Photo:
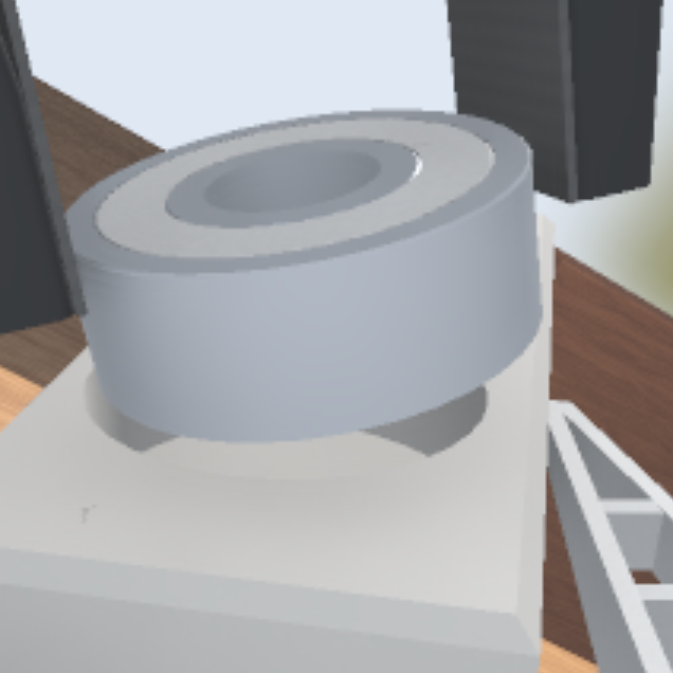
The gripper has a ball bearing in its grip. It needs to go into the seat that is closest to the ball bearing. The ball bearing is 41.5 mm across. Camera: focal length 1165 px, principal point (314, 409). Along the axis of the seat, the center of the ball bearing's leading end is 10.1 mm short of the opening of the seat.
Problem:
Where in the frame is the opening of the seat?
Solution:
(286, 384)
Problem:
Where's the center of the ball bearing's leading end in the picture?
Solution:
(317, 326)
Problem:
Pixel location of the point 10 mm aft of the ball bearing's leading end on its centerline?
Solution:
(299, 225)
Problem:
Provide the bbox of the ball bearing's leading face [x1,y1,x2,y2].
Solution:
[99, 242, 541, 442]
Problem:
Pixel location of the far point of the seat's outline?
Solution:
(289, 315)
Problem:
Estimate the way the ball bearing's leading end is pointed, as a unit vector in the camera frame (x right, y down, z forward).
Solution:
[0.16, 0.87, 0.47]
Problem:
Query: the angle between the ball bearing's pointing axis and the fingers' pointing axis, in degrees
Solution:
5 degrees
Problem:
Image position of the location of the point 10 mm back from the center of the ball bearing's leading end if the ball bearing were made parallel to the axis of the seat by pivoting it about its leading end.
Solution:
(319, 222)
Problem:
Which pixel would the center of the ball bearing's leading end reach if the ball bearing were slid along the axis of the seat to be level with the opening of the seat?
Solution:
(314, 424)
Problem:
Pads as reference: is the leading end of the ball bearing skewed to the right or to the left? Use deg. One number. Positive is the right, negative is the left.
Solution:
2
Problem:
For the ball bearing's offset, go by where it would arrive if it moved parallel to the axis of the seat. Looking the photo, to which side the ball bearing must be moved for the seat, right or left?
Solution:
Left
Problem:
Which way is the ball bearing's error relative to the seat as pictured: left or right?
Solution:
Right
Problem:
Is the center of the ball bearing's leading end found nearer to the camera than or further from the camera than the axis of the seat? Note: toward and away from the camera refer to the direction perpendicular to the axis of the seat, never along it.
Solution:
Nearer
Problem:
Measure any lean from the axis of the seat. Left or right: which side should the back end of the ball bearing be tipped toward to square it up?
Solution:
Right
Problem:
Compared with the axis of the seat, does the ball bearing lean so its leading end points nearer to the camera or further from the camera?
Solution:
Further
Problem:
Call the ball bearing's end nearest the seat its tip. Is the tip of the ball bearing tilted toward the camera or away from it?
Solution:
away
